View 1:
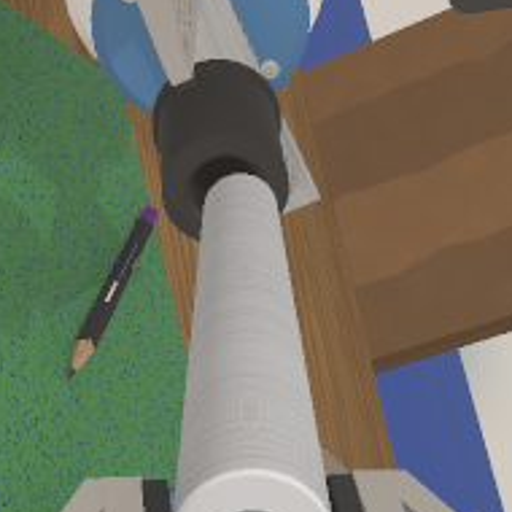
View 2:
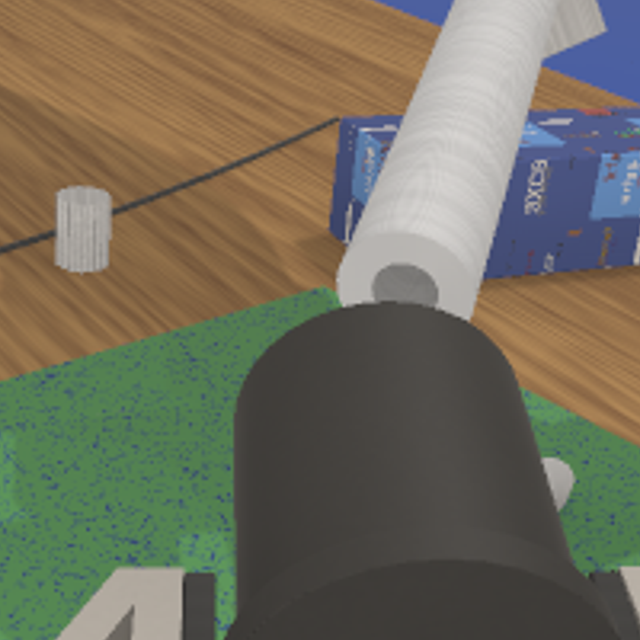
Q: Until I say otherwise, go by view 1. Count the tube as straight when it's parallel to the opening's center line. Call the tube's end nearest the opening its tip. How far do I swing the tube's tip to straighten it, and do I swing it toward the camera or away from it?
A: 18°, toward the camera
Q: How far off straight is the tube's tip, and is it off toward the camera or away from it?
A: 18°, away from the camera
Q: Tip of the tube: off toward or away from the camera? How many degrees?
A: Away, 18°
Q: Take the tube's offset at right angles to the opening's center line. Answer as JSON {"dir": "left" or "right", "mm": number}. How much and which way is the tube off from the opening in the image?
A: {"dir": "right", "mm": 2.3}
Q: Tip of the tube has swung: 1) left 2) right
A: 2
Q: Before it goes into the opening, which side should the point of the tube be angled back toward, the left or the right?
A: It should be angled back toward the left.
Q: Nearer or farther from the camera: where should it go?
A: farther
